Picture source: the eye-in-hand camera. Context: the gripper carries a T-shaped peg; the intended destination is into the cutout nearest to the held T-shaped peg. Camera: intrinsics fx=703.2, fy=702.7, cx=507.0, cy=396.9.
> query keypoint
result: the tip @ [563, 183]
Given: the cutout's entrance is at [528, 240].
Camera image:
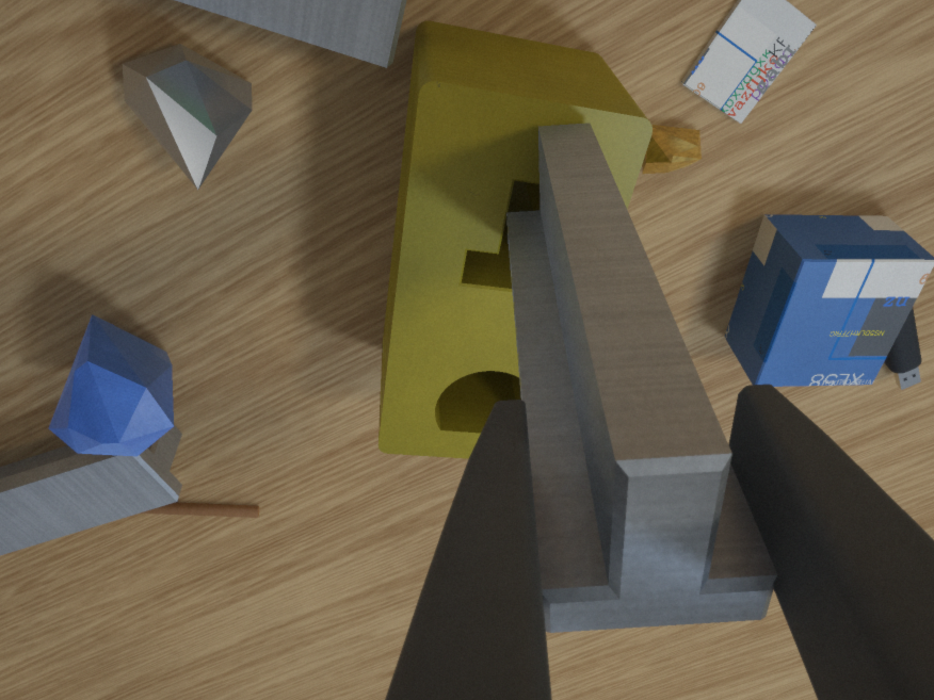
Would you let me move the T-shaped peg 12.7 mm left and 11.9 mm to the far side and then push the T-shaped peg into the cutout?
No. Tilt the T-shaped peg's rear end 3° right and 4° to the far side, pivoting on its tip. Twist it 14° clockwise, as seen from its rear end. Then make that move, and push it straight in.
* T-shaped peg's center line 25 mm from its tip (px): [575, 226]
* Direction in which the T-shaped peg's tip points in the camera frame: [-0.04, -0.61, 0.79]
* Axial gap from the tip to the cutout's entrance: 1.3 mm
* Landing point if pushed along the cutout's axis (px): [562, 181]
